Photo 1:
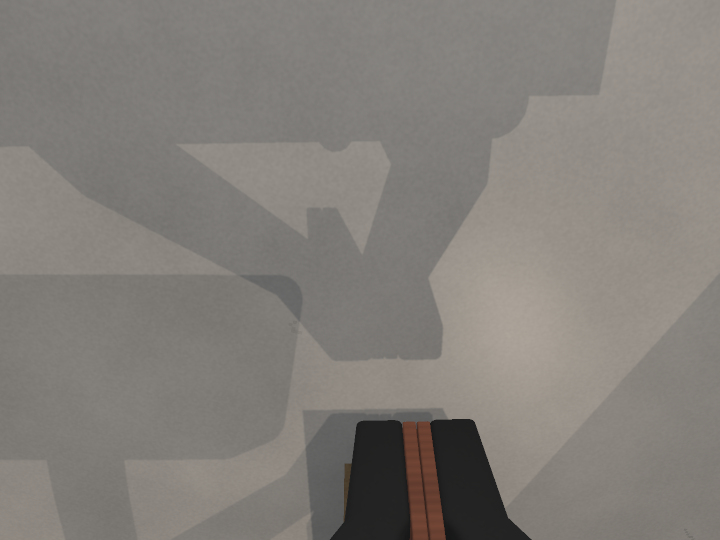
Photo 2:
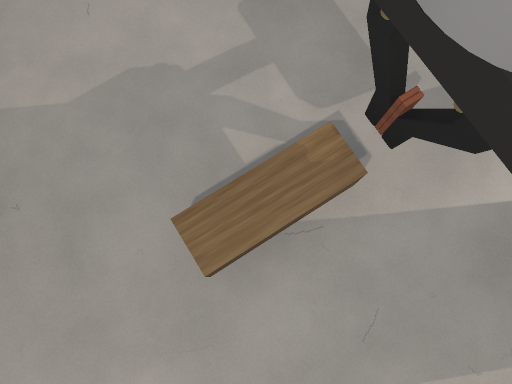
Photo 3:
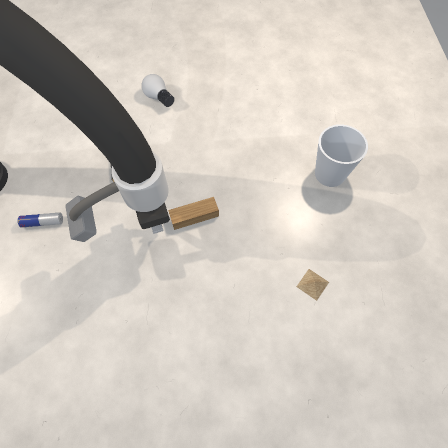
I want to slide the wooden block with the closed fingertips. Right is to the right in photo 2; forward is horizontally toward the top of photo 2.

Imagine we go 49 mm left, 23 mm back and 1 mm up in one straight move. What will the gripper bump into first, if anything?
The wooden block
